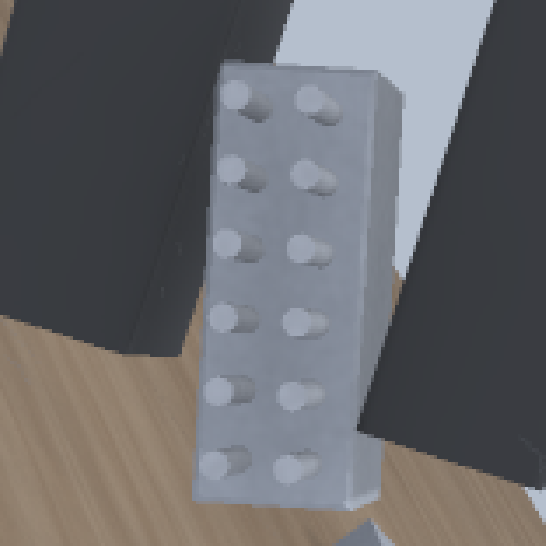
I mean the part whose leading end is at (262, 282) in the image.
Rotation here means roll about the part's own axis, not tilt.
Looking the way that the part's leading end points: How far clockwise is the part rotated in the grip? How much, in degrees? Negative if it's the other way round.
14
